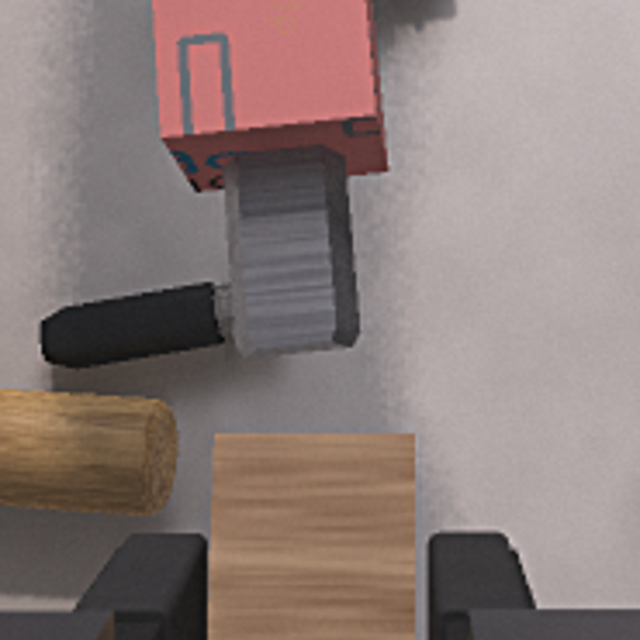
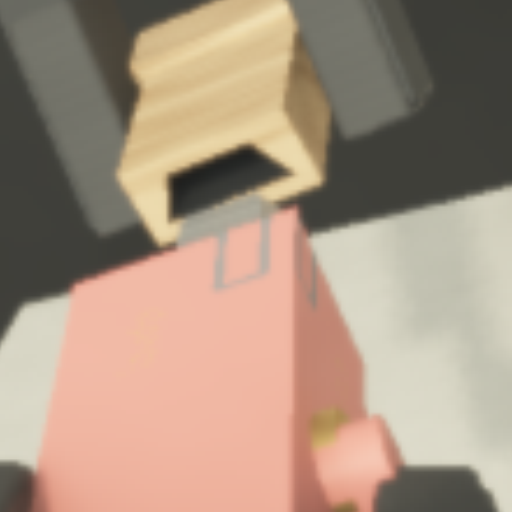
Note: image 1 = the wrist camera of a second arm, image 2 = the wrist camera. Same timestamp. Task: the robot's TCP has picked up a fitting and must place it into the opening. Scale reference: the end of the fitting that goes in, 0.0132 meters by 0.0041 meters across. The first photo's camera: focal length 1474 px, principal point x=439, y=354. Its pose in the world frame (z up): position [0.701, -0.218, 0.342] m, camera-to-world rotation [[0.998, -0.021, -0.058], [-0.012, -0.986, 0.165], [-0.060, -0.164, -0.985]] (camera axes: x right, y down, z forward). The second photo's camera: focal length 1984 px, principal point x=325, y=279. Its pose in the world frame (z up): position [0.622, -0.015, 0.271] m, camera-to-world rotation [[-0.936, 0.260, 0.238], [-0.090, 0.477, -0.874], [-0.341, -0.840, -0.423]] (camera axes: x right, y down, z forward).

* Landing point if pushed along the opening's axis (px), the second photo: x=237, y=170
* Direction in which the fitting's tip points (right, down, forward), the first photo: [0.10, 0.97, -0.21]
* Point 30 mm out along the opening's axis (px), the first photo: x=321, y=165
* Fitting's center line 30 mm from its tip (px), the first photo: x=274, y=77
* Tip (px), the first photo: x=296, y=349
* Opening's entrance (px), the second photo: x=219, y=179
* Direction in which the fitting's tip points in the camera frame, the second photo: [-0.01, -0.49, 0.87]
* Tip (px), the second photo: x=228, y=218
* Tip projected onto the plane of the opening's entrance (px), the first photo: x=294, y=442
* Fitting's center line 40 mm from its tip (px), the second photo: x=212, y=440
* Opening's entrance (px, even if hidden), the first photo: x=316, y=442
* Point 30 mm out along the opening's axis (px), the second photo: x=186, y=343

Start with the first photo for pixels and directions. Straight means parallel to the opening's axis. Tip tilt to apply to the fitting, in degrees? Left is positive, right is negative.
+5.4°

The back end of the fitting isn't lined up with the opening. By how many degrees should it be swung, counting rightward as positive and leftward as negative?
+5.4°

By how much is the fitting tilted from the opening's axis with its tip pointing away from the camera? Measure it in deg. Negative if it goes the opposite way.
1.9

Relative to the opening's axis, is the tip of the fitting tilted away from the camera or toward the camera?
Away
